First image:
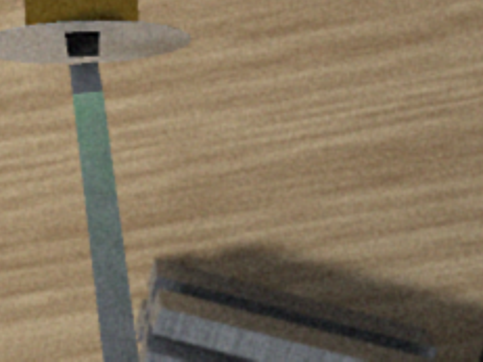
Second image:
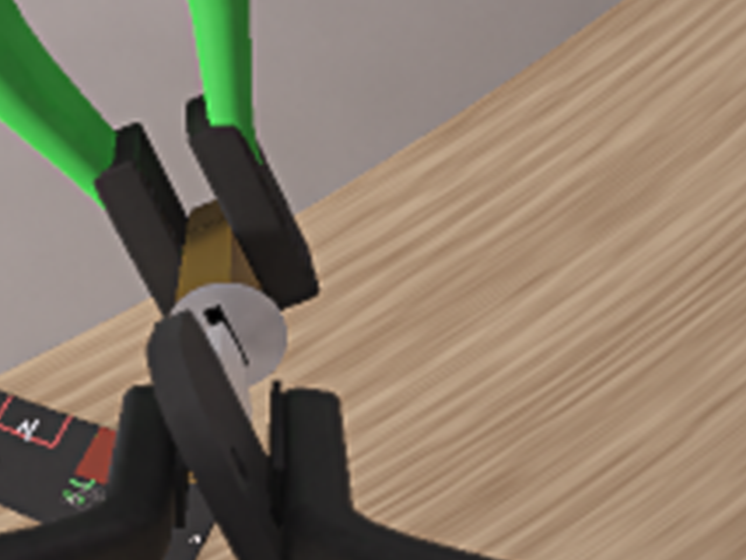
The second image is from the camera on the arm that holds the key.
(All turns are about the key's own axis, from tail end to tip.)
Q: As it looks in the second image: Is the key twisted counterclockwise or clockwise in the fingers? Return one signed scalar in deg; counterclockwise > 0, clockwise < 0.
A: +26

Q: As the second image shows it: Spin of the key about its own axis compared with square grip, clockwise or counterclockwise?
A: counterclockwise

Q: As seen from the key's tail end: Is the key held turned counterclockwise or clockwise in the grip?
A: counterclockwise

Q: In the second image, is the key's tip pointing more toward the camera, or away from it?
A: away
